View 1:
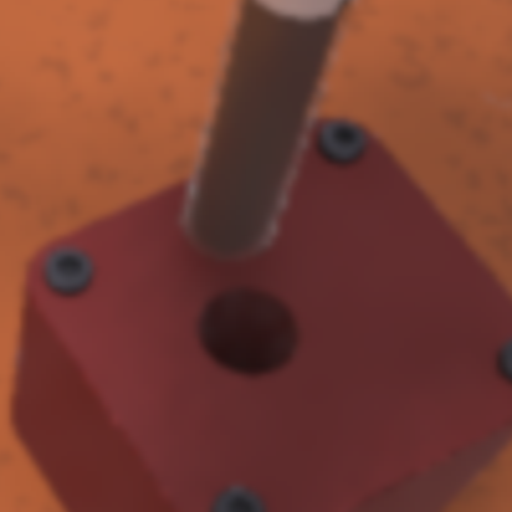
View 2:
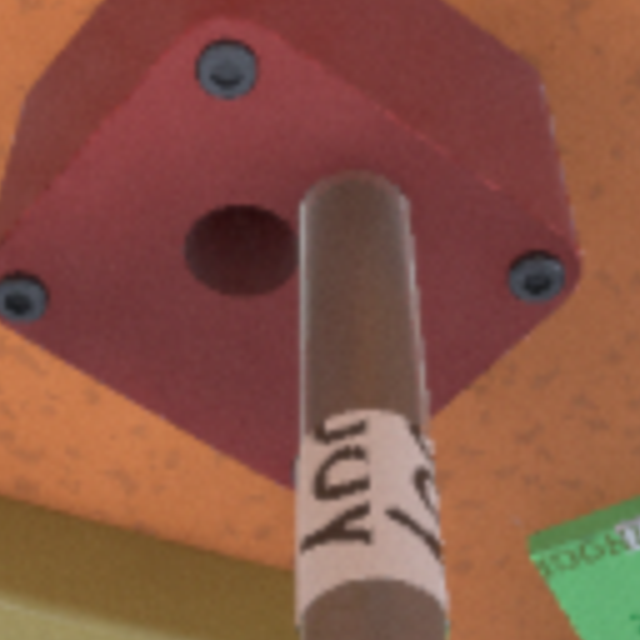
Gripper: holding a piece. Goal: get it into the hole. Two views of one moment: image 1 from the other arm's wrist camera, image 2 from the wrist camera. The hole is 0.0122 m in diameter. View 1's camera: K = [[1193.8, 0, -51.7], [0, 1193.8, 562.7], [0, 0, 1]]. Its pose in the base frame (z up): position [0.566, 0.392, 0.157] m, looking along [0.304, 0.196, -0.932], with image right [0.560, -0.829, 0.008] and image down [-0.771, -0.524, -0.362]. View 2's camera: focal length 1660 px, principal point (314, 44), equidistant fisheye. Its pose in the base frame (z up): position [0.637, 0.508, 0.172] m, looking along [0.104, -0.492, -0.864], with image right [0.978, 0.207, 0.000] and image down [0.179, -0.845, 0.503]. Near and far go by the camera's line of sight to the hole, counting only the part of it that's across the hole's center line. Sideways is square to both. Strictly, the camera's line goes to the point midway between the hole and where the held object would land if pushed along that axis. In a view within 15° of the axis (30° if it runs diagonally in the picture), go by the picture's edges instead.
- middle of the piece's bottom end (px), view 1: (226, 228)
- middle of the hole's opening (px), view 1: (248, 330)
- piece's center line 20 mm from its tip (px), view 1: (262, 107)
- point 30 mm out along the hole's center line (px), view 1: (324, 160)
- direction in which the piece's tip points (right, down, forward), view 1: [0.03, 0.38, 0.92]
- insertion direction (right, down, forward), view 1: [-0.01, 0.36, 0.93]
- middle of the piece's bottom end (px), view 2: (353, 211)
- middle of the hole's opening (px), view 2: (242, 252)
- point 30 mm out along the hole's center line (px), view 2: (230, 455)
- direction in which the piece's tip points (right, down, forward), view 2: [-0.01, -0.47, 0.88]
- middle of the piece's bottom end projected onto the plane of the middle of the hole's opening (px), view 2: (353, 199)
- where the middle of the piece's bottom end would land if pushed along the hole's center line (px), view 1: (222, 239)
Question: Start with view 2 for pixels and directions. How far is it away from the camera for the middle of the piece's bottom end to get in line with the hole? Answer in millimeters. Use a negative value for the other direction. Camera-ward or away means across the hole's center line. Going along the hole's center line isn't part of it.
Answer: +7
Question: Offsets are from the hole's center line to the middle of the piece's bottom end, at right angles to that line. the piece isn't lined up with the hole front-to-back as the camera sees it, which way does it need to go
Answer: back, away from the camera
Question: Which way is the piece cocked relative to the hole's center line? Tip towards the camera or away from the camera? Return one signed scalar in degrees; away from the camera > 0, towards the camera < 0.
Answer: +2
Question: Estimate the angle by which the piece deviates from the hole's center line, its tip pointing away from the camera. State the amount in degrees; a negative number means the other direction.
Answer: +2
